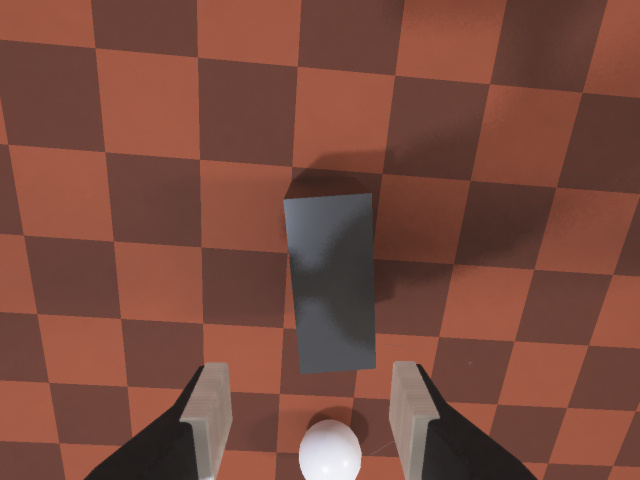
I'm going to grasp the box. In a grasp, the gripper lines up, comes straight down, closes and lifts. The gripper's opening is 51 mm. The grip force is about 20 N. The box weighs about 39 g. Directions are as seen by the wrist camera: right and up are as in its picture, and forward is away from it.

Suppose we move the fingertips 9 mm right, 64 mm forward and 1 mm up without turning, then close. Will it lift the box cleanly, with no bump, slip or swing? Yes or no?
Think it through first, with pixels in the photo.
Open fingertips: (281, 334) and (381, 334)
Their height above the table: 37 mm
Way in: clear.
The fingers overlap it by 21 mm from their tips.
Width at the pads: 34 mm
Once gripped, the pads press on it head-on.
Weight: about 39 g
Center of mass: (329, 266), 35 mm horizontally from the middle of where it's gripped
The pads can hold that.
Answer: Yes

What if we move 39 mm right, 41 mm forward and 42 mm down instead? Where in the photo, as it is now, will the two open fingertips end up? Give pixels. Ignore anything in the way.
(345, 445) and (460, 444)

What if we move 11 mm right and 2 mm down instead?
(265, 399) and (424, 397)

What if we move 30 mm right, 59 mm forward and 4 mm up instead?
(323, 331) and (427, 330)
